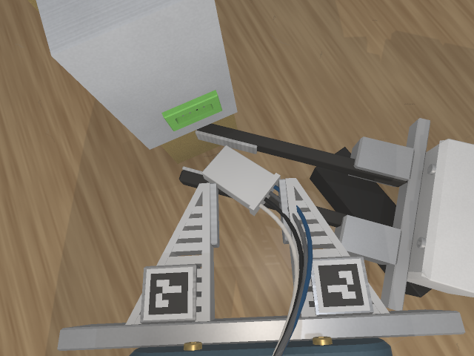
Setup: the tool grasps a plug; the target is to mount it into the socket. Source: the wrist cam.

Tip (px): [214, 161]
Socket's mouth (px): [194, 114]
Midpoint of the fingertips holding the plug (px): [247, 184]
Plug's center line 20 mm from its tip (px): [256, 188]
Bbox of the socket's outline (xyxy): [174, 103, 214, 125]
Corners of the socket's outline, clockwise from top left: [174, 118], [211, 103], [214, 110], [178, 125]
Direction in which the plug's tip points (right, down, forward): [-0.79, -0.51, 0.34]
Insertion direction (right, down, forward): [-0.38, -0.88, 0.28]
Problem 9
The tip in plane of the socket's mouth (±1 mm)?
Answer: No
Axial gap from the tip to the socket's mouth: 20.1 mm
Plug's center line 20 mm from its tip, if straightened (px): [234, 208]
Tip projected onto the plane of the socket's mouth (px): [197, 119]
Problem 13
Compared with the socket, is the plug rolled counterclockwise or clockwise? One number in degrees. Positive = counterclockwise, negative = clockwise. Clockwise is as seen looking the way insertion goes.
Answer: -7.2
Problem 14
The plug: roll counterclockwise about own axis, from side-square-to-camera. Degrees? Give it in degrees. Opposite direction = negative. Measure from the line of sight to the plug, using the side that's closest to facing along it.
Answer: -19.1
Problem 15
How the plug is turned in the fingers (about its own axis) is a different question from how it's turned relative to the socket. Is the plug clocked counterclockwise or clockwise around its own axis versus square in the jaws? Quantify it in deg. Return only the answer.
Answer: Counterclockwise, 3.3°
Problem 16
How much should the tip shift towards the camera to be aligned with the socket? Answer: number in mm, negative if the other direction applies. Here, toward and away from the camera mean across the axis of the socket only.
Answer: 4.1
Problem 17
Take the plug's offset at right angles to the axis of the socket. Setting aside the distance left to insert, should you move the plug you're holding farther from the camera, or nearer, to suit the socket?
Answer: Nearer
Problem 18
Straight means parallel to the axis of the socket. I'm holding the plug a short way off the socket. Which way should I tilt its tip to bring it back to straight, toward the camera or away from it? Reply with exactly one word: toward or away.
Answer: toward
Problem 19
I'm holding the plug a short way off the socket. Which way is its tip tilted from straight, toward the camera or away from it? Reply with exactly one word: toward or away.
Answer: away
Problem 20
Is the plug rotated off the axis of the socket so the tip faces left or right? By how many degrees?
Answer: Left, 30.7°
